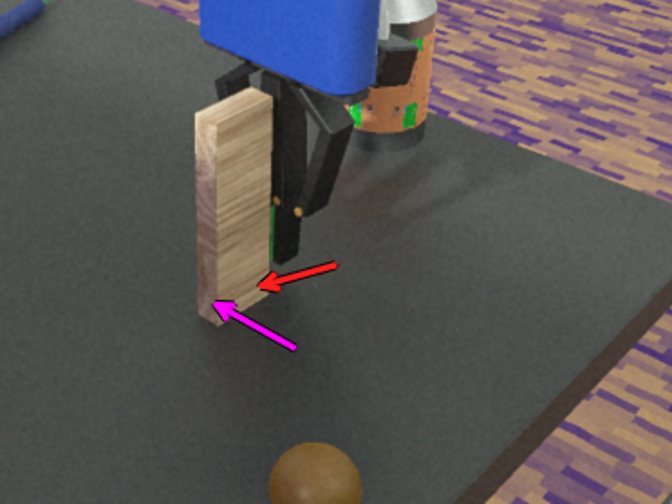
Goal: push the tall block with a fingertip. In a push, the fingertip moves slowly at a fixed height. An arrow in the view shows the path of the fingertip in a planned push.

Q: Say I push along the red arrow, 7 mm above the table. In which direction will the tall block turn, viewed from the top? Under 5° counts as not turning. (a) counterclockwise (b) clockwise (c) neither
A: c
